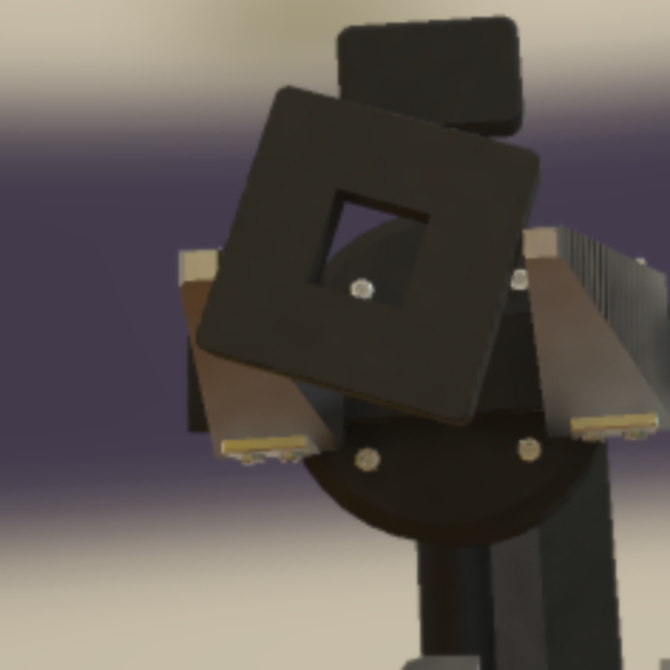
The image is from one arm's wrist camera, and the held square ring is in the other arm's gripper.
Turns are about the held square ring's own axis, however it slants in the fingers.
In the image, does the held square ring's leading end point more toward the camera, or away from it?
Toward
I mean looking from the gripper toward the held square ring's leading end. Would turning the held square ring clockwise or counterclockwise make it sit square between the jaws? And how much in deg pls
19° clockwise
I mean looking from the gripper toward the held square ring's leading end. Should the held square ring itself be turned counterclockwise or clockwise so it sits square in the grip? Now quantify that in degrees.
19° clockwise
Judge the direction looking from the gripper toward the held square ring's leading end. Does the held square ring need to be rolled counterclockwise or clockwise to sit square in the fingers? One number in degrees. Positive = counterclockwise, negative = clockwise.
-19
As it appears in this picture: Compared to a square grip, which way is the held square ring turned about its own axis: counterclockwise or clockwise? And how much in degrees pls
19° clockwise
